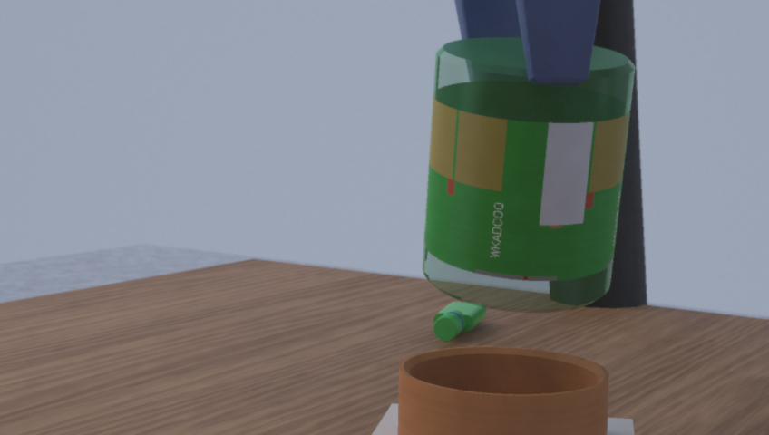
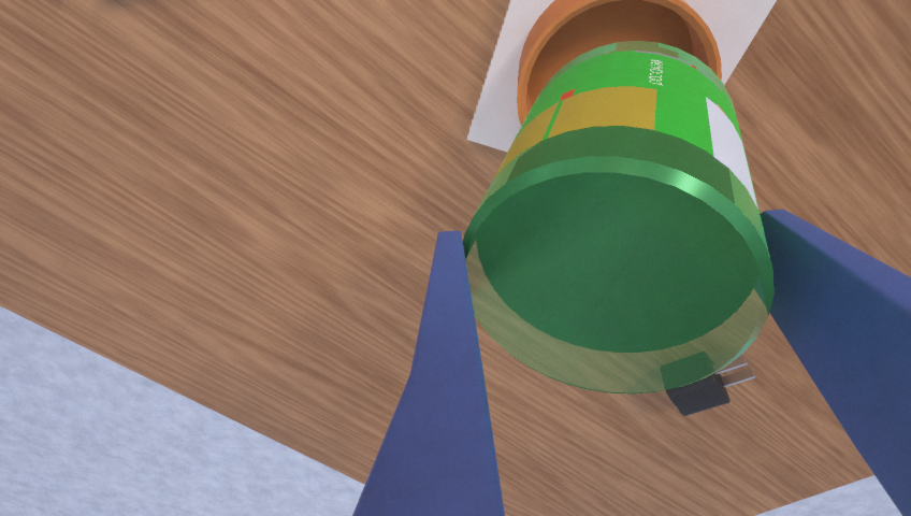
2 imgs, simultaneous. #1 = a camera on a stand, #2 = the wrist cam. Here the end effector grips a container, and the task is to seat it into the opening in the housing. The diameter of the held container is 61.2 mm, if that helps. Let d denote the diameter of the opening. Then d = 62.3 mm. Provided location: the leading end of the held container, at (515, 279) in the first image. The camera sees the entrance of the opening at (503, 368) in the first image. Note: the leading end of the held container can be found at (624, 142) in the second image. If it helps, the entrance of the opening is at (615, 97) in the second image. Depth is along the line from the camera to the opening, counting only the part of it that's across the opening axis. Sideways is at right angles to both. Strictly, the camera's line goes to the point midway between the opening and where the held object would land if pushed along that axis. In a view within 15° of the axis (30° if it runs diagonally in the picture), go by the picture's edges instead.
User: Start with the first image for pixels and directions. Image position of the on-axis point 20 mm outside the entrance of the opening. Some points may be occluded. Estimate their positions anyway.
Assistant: (505, 309)
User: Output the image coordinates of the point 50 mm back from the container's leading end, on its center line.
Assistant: (528, 131)
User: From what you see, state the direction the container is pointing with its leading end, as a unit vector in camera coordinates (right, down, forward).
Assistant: [-0.05, 0.95, 0.30]
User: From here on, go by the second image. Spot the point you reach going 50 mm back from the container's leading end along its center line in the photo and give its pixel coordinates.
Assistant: (610, 231)
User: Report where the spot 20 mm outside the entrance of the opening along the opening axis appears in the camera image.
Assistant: (623, 120)
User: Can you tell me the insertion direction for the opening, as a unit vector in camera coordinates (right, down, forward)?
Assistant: [0.11, -0.61, 0.79]
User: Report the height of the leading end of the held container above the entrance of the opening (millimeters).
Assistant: 30.0 mm
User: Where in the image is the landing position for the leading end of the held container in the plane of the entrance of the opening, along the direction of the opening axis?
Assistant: (612, 105)
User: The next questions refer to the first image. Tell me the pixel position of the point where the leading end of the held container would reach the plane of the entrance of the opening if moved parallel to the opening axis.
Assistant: (512, 369)
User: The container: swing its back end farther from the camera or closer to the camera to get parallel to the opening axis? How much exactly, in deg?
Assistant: farther, 11°
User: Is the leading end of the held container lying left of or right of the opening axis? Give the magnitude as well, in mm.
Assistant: right, 2.9 mm
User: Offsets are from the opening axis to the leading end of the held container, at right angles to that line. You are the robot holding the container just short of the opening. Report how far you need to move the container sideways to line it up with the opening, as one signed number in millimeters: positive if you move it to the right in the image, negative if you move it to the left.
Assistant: -2.9 mm
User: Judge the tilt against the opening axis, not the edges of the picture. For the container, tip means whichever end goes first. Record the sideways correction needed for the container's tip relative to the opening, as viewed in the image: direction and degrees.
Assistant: Right, 3°
